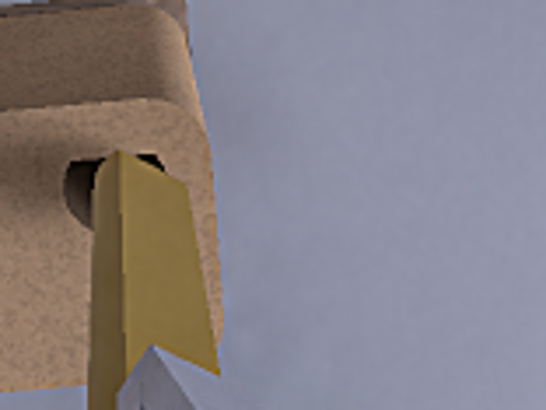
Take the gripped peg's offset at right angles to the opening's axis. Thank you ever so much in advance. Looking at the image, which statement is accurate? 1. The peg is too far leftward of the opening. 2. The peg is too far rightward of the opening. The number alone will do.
2
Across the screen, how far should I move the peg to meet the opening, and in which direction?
3.1 mm to the left
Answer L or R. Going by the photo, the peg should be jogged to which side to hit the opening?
L
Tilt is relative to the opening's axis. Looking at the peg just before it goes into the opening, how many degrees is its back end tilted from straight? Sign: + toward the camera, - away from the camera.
+3°
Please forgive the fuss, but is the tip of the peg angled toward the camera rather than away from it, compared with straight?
No
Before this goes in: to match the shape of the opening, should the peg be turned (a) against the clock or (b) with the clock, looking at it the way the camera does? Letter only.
a
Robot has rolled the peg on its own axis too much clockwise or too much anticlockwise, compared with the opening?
clockwise
